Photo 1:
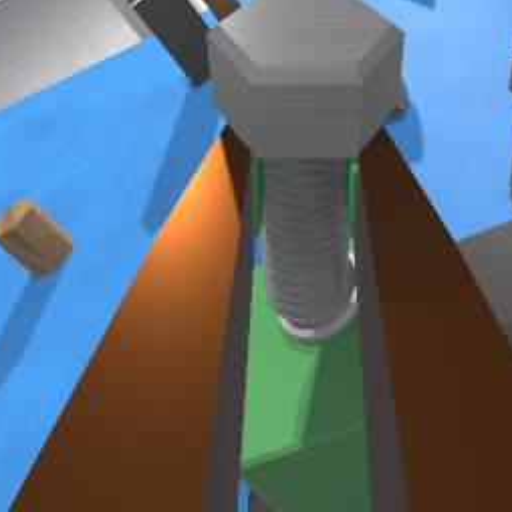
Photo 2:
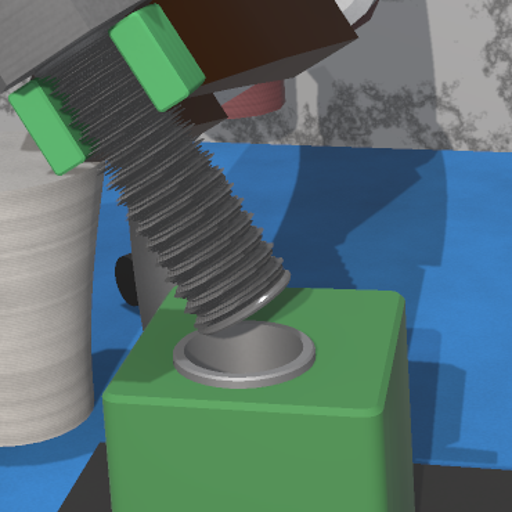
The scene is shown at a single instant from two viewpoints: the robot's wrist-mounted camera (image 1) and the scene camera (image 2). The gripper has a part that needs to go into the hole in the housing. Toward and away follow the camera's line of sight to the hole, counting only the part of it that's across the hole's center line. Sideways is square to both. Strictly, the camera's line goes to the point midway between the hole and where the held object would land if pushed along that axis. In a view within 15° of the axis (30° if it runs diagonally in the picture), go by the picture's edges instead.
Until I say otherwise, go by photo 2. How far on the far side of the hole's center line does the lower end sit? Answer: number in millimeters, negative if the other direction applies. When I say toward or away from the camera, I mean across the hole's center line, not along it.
4
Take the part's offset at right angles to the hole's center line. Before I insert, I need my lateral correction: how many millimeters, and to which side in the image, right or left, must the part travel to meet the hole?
1 mm, left
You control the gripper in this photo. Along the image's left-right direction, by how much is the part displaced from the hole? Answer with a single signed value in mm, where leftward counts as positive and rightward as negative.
-1 mm
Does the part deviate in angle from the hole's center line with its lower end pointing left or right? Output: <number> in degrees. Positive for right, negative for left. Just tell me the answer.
29
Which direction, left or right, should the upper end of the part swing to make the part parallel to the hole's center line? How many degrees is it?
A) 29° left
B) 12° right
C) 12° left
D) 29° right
D
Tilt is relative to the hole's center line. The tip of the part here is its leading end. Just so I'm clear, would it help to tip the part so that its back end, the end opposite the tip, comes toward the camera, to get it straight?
Yes
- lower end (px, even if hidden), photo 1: [305, 288]
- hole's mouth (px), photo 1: [318, 289]
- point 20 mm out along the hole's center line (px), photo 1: [276, 239]
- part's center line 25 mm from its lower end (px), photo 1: [305, 213]
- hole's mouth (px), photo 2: [243, 347]
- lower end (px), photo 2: [246, 305]
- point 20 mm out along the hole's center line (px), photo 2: [235, 237]
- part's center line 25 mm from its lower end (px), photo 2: [169, 185]
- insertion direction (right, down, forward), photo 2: [0.08, 0.98, 0.16]
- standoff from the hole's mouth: 6 mm
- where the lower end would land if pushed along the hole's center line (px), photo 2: [248, 338]
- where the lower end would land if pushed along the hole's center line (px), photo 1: [318, 303]
